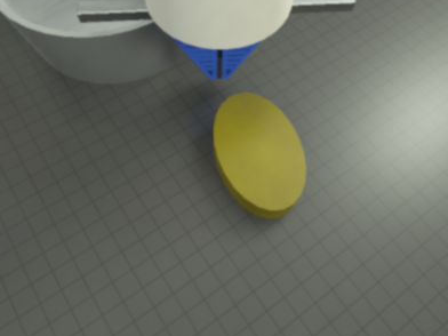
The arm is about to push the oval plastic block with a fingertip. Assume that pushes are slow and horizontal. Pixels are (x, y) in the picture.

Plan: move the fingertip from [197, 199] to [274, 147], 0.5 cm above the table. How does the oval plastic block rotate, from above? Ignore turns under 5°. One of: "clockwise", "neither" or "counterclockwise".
counterclockwise
